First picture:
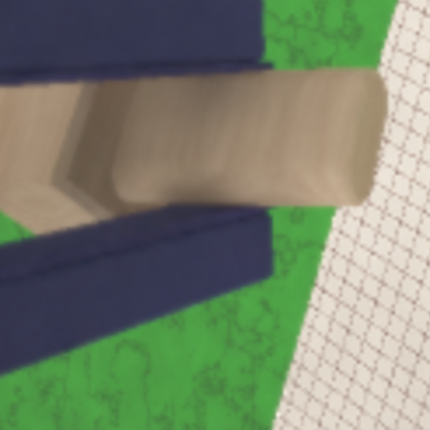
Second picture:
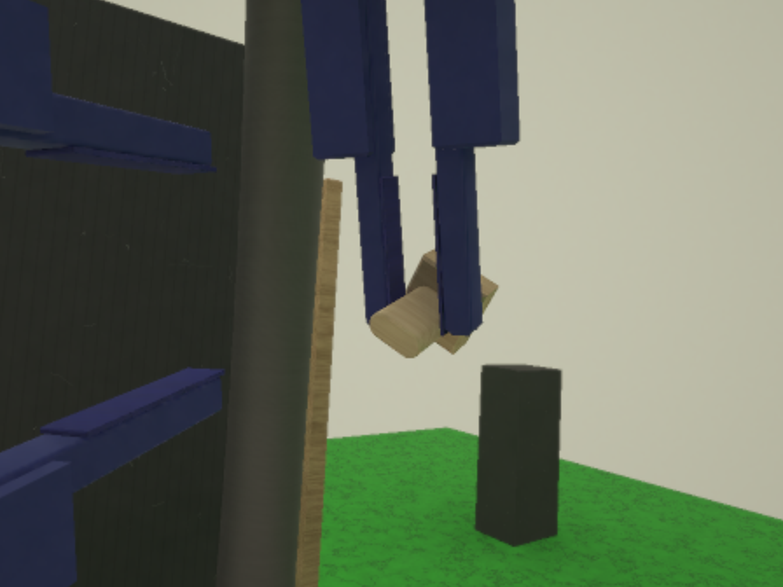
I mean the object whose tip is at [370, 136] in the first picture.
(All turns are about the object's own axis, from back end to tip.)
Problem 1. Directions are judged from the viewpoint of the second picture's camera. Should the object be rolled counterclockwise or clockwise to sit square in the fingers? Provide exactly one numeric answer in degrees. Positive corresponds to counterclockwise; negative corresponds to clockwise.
31.9
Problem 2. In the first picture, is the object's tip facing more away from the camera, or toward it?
toward
